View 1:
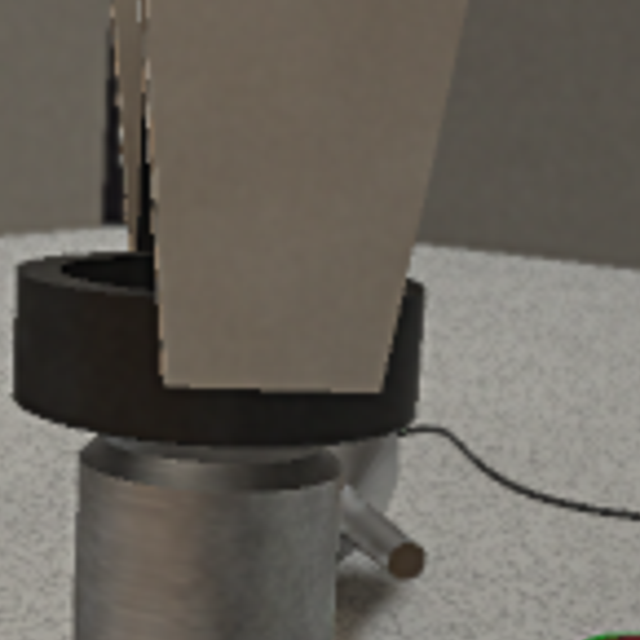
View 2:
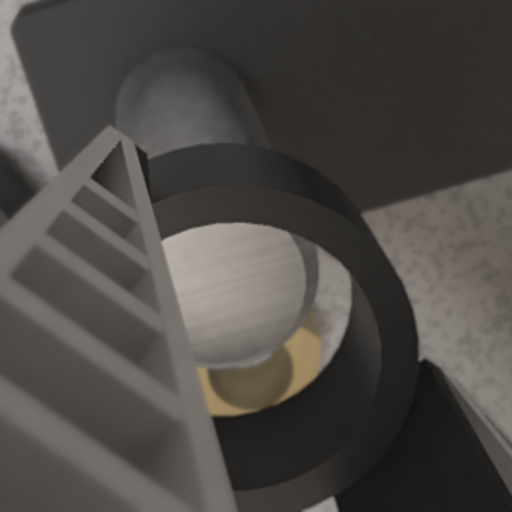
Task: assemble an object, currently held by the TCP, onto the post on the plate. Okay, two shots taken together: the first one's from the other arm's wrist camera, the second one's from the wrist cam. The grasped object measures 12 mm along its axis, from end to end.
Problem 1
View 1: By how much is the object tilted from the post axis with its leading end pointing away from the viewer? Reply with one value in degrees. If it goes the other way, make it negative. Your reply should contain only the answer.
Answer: 0
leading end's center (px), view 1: (214, 403)
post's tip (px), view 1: (212, 438)
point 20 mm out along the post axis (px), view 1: (223, 216)
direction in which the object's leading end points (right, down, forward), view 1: [-0.05, 0.98, 0.20]
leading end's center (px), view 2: (220, 298)
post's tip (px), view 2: (217, 283)
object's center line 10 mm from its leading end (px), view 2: (231, 350)
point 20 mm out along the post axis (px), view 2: (240, 394)
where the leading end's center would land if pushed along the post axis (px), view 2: (217, 283)
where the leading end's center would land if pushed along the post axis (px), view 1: (212, 438)
